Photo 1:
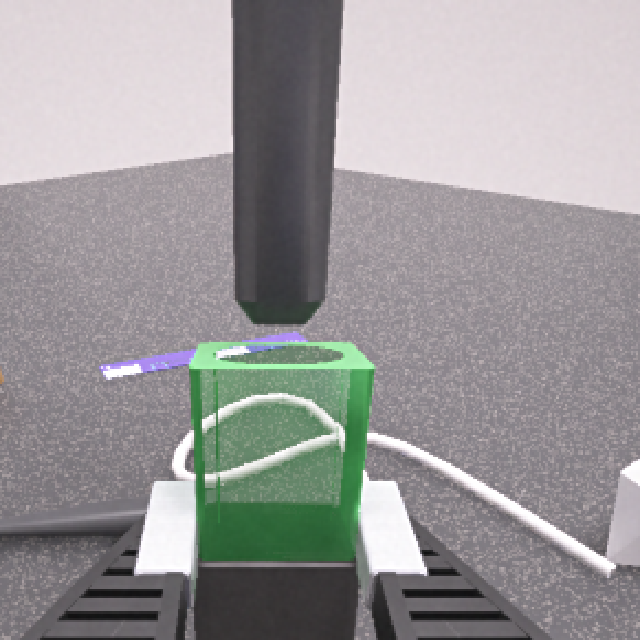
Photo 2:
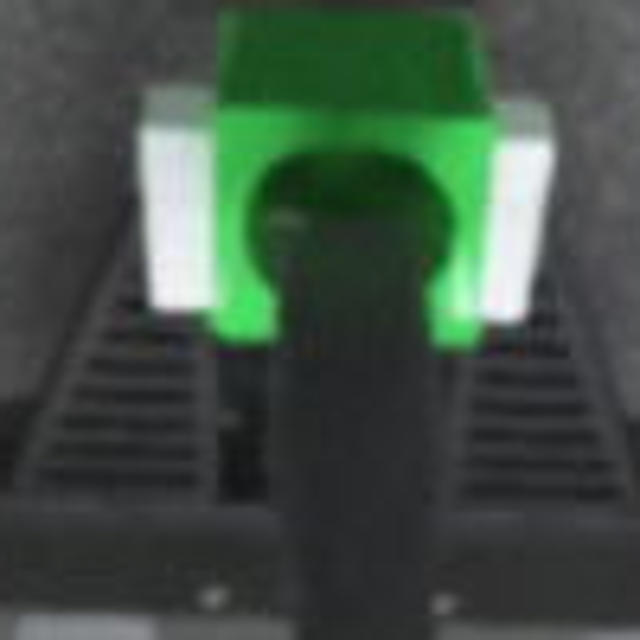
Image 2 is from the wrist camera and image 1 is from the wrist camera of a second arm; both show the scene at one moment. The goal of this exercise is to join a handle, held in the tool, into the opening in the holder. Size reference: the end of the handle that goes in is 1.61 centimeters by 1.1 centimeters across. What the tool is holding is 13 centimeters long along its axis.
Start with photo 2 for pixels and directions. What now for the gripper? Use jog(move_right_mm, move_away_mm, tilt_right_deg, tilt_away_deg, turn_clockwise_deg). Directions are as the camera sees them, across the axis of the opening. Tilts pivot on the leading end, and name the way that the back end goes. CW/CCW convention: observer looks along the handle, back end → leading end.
jog(0.0, 0.0, 0, 0, 0)
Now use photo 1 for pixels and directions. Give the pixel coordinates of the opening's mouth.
(278, 354)
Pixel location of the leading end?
(279, 323)
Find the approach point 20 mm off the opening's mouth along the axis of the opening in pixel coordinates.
(281, 229)
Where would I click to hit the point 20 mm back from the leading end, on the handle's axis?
(282, 192)
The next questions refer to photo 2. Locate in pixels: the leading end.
(350, 252)
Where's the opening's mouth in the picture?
(349, 232)
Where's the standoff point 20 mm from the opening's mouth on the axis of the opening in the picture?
(352, 311)
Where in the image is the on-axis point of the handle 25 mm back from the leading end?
(354, 358)
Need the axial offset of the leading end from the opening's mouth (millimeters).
5.3
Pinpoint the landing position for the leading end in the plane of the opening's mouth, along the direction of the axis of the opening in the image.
(349, 232)
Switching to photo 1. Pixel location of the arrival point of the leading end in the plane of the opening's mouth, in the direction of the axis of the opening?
(278, 354)
